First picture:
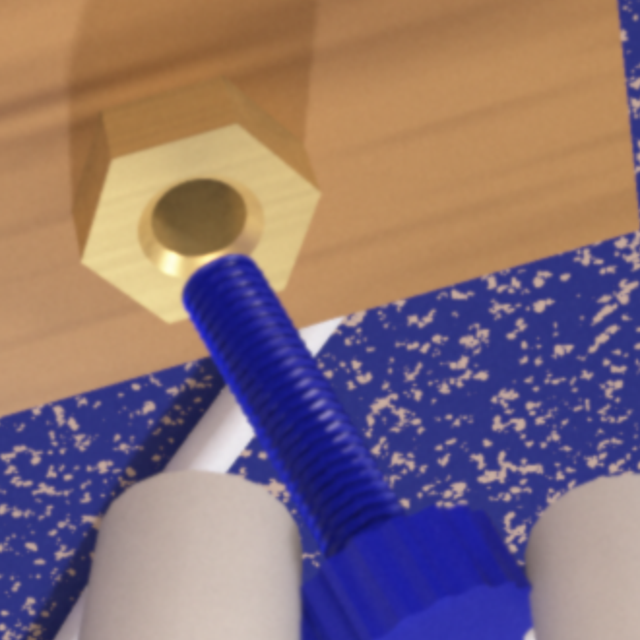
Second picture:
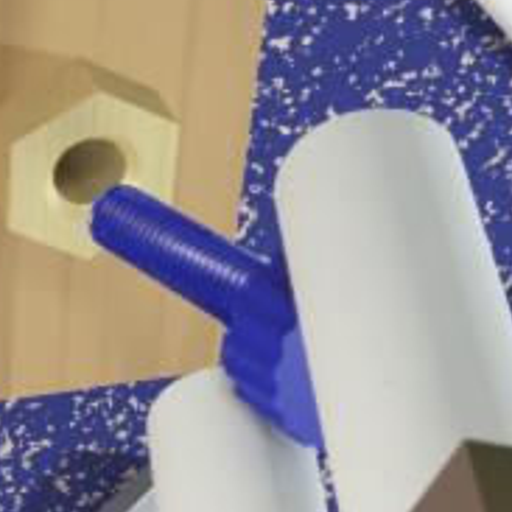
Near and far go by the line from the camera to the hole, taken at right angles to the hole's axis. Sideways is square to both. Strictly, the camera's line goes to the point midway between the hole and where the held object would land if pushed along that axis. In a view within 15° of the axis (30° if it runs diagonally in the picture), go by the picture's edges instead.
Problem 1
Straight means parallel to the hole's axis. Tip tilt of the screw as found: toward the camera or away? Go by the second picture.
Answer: As found, the tip is tilted 4.1° away from the camera.
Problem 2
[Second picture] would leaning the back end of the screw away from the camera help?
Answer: yes
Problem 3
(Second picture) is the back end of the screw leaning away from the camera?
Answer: no
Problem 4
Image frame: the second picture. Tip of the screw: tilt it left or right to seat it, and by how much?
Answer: Right by 17.7°
